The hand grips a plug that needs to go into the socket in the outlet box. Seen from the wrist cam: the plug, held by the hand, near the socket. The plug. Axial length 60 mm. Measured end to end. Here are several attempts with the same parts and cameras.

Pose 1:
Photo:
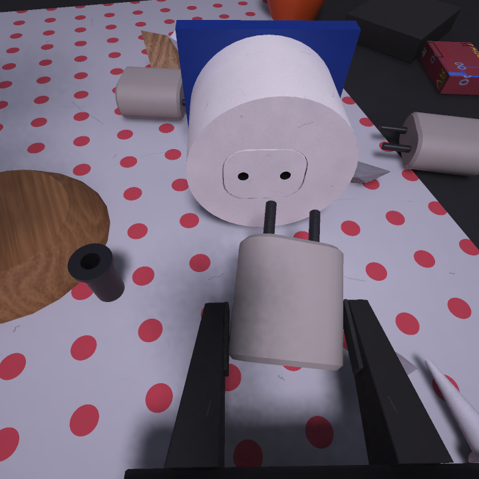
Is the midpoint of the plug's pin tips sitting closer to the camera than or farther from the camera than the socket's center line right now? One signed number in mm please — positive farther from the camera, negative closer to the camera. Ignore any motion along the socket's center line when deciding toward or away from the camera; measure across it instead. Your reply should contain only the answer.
-0.5

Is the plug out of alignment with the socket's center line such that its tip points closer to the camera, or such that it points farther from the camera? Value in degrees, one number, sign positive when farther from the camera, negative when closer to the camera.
-14

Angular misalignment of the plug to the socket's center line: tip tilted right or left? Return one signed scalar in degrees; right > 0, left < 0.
+12

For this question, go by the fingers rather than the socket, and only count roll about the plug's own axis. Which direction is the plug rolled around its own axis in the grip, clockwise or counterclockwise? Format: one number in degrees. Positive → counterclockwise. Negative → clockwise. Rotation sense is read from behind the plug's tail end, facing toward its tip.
-15
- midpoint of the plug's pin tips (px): (293, 206)
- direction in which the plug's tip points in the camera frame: [0.10, -0.95, 0.31]

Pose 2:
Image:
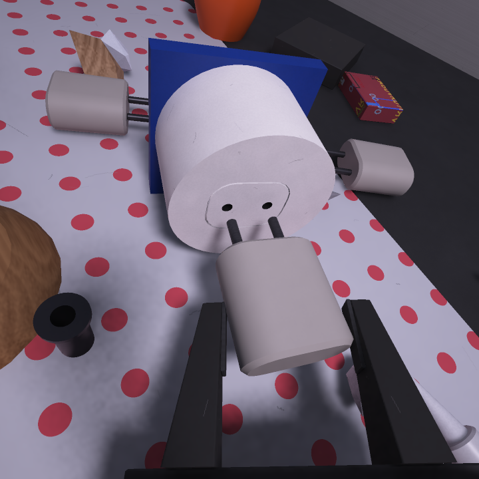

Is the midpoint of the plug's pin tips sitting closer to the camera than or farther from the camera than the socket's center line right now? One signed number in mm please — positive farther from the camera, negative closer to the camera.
+0.2

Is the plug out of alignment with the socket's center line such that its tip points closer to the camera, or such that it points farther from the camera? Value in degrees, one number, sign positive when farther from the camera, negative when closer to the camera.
0

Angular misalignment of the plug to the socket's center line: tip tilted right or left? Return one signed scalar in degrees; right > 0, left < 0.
0

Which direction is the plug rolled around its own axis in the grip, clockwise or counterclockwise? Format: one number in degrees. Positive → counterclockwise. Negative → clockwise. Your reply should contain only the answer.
-15
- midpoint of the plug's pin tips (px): (252, 220)
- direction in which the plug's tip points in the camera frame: [-0.25, -0.82, 0.51]

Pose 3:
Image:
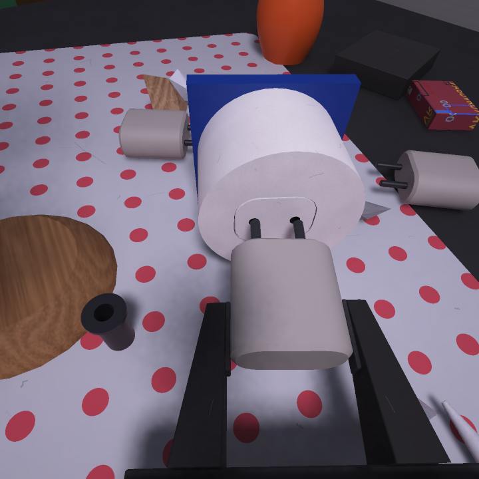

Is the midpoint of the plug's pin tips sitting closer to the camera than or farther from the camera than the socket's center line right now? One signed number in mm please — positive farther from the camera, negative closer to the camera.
-3.4

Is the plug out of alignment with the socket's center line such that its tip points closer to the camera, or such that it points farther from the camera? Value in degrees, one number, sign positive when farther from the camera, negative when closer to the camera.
0

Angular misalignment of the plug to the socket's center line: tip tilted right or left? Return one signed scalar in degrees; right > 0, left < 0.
+5

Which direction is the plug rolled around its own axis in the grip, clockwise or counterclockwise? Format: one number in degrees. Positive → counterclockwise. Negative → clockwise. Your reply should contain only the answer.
-3
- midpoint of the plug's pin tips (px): (276, 222)
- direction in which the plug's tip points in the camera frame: [-0.01, -0.80, 0.60]

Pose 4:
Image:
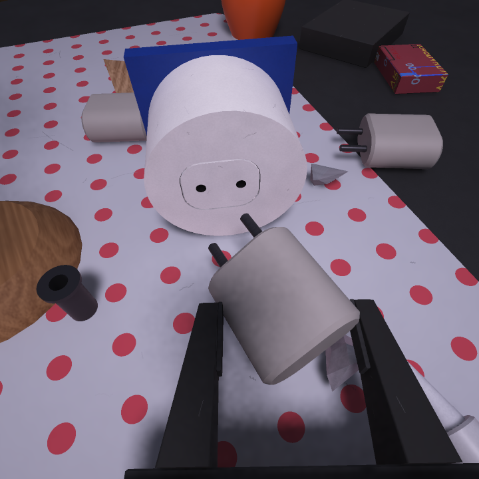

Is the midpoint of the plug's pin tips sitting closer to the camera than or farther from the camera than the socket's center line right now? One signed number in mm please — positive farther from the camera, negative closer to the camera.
+2.7

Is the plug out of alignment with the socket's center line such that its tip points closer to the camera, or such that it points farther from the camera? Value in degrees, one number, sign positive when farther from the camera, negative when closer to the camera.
-2

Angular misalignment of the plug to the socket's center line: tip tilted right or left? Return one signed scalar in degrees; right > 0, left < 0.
-23

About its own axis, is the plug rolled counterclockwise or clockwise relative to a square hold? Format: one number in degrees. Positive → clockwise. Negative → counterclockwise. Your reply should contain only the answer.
-30
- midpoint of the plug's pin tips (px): (227, 231)
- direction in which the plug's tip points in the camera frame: [-0.51, -0.70, 0.51]

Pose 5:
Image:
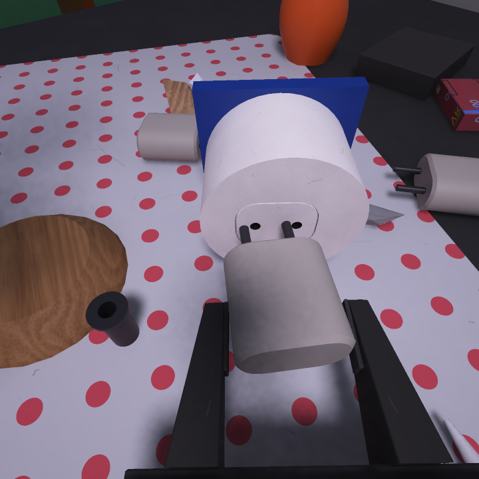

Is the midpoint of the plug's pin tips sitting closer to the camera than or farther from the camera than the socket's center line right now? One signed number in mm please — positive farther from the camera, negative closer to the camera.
-3.5

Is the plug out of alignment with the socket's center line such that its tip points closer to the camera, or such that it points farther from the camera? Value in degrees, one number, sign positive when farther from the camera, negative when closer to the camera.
+1

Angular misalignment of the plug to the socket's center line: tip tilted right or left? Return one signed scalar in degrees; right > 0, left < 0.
-6

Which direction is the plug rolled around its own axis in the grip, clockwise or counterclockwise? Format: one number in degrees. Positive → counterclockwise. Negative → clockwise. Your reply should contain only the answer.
0
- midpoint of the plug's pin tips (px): (264, 225)
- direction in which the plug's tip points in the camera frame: [-0.12, -0.76, 0.63]

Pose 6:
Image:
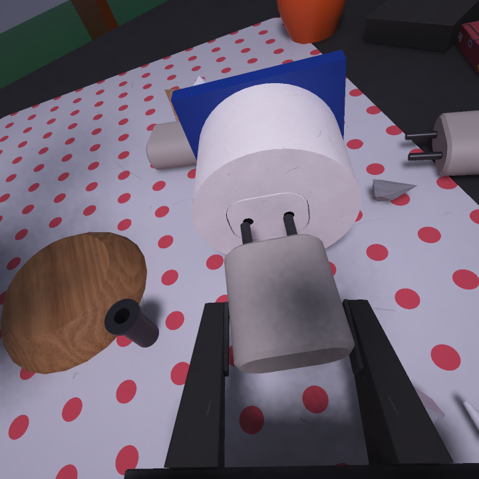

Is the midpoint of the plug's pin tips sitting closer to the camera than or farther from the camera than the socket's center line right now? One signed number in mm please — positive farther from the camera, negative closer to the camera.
-4.9

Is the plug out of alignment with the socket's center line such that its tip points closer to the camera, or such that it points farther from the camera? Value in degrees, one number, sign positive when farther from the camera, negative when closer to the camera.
-3

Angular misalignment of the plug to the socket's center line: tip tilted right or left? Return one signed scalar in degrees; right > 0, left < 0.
-5

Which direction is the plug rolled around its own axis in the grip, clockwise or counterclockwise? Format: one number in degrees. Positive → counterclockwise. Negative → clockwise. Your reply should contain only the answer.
+8
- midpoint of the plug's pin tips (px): (266, 220)
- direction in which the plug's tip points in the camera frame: [-0.11, -0.82, 0.56]

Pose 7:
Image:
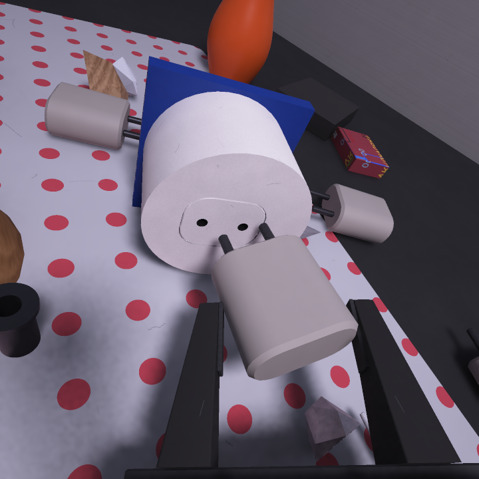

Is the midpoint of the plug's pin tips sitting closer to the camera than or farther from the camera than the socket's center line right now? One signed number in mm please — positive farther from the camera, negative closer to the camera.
+3.5

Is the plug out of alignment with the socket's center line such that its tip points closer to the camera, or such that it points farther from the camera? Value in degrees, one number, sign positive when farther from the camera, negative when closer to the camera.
+1

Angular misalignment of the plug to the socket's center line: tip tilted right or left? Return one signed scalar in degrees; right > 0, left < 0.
-10

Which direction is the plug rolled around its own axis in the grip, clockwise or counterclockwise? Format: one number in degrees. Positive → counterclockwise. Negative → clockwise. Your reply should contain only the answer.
+1
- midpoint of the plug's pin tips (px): (242, 231)
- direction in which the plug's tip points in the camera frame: [-0.34, -0.70, 0.63]

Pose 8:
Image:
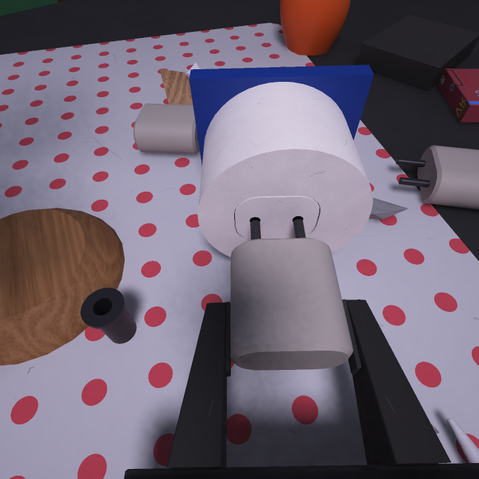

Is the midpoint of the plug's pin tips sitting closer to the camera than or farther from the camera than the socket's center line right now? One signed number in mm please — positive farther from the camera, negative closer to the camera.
0.0

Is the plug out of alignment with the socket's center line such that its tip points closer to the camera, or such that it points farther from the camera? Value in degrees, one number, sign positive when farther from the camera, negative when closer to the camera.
0

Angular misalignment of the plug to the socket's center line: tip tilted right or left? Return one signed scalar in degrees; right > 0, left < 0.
0

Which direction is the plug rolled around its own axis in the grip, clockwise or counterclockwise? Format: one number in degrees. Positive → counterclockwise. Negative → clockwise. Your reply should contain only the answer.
0
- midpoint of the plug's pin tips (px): (276, 222)
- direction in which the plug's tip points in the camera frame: [-0.01, -0.80, 0.60]
